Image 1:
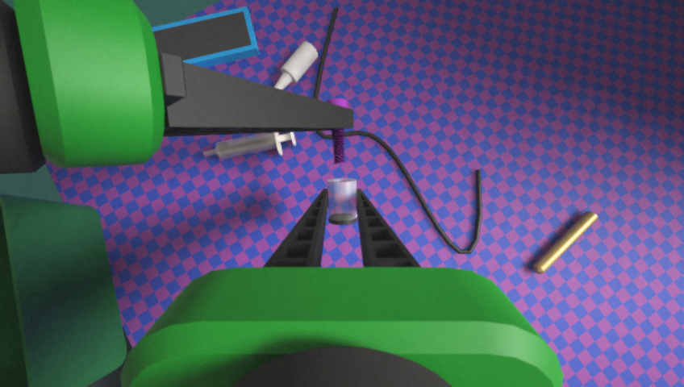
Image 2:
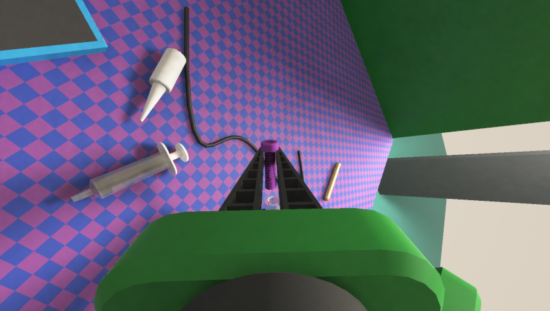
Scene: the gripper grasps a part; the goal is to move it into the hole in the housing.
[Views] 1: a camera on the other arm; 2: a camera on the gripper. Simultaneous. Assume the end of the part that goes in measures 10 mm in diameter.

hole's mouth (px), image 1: (341, 180)
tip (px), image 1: (339, 163)
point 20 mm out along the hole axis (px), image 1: (340, 151)
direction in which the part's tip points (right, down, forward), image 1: [0.05, 0.99, 0.13]
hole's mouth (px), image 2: (274, 199)
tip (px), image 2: (270, 187)
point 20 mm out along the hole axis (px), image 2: (275, 180)
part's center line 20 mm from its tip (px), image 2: (270, 167)
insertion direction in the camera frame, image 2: [-0.05, 0.93, 0.36]
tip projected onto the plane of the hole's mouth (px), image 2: (269, 198)
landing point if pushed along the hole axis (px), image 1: (340, 179)

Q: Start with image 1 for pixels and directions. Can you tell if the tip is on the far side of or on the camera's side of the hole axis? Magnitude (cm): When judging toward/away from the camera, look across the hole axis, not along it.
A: far side, 0.50 cm

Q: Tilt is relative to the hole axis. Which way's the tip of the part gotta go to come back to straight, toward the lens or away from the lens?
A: Away

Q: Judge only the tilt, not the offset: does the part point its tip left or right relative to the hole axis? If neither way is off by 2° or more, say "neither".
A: neither
